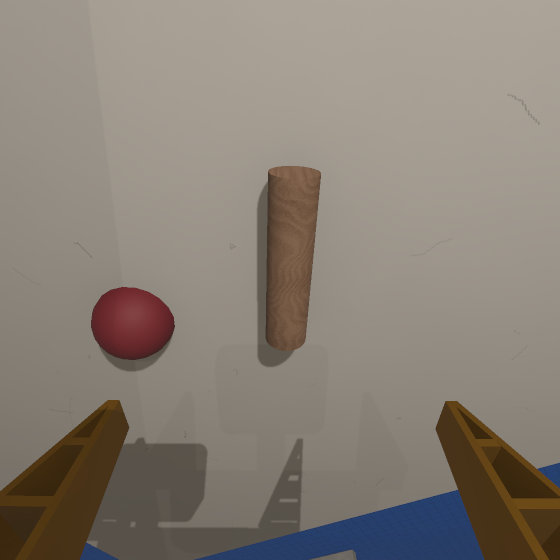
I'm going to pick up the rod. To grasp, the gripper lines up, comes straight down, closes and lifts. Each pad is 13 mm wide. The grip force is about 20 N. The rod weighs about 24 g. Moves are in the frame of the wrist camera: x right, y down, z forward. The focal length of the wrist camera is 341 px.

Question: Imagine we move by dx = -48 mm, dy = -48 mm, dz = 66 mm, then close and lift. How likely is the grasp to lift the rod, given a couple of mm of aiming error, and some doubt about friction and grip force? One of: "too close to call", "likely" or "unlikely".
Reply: unlikely

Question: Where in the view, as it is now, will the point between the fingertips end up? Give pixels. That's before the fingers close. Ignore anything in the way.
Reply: [187, 268]
